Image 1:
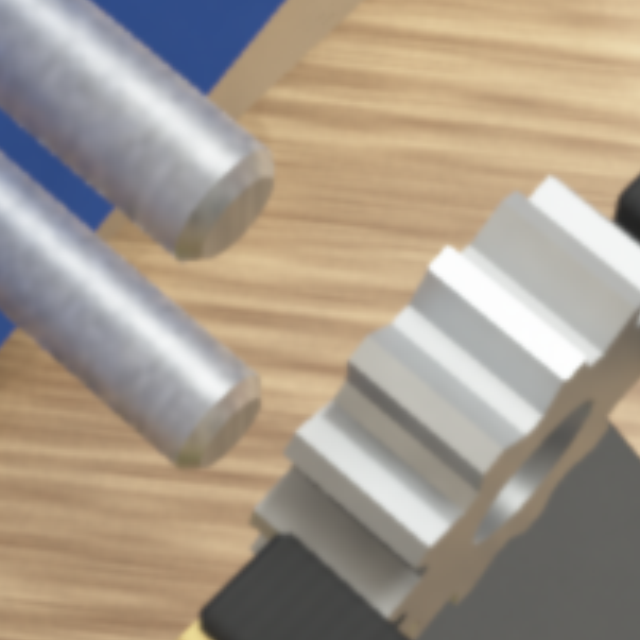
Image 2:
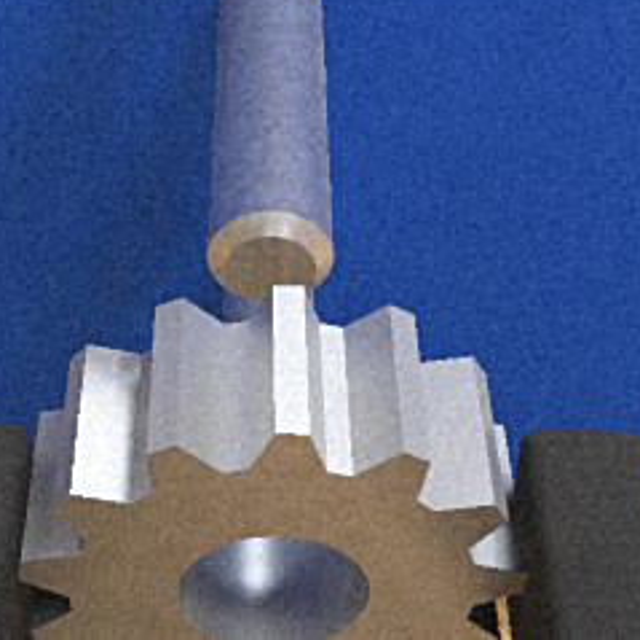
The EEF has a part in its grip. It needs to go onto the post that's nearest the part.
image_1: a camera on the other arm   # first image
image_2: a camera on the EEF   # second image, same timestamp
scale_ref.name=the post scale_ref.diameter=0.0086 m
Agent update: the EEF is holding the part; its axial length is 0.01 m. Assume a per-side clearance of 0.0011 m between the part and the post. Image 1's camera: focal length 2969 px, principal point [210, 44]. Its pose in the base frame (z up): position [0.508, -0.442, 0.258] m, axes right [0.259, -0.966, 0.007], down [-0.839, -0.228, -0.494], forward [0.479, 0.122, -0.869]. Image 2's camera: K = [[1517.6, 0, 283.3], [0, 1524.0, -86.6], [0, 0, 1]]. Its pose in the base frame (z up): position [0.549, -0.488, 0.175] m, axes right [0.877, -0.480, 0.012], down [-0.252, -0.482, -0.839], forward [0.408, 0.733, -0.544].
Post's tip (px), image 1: [238, 217]
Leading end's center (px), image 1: [407, 366]
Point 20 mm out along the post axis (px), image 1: [492, 432]
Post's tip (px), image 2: [270, 270]
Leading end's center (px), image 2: [270, 446]
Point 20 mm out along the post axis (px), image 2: [270, 532]
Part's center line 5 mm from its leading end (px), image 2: [272, 520]
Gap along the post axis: 13.5 mm
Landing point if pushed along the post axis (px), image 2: [271, 279]
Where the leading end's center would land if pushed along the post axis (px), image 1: [238, 223]

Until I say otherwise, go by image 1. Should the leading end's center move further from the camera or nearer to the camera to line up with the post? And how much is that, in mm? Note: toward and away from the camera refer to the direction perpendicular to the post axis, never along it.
Nearer, 0.8 mm

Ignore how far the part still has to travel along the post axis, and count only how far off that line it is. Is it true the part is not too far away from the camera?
No

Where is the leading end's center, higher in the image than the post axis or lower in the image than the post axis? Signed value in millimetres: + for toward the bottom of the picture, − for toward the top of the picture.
+0.2

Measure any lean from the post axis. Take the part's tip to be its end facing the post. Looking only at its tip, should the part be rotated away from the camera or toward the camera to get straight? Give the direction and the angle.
Away from the camera, 2°

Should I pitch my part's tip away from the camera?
Yes.
